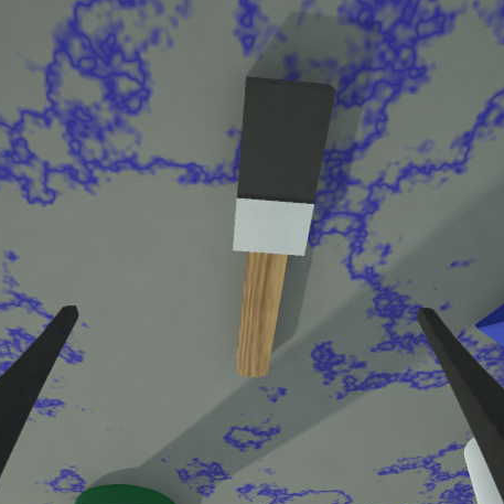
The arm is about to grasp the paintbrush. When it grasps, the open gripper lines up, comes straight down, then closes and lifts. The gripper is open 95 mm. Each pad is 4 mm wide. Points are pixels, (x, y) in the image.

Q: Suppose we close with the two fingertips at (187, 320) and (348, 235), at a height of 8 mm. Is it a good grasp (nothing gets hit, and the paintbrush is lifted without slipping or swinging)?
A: No
